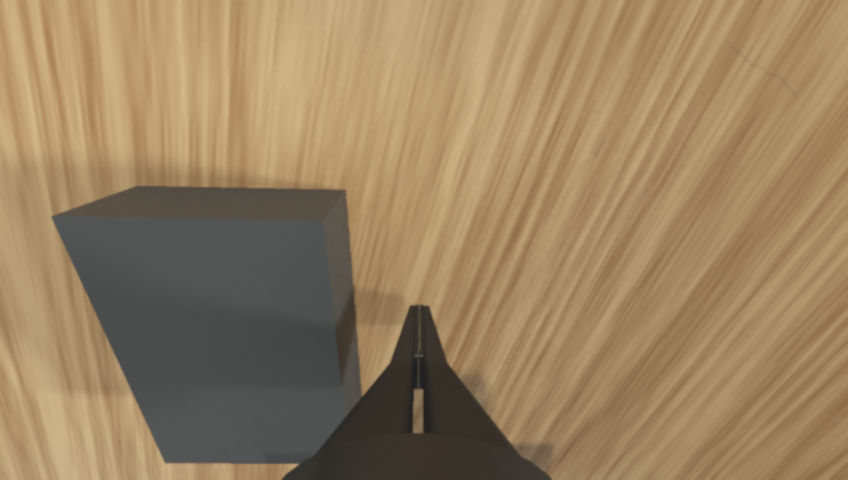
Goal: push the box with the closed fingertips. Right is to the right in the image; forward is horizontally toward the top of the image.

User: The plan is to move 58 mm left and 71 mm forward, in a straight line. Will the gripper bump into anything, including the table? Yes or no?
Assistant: Yes

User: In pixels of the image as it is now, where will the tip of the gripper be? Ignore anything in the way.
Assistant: (241, 146)

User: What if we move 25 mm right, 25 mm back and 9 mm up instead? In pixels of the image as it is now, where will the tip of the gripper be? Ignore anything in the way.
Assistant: (478, 380)
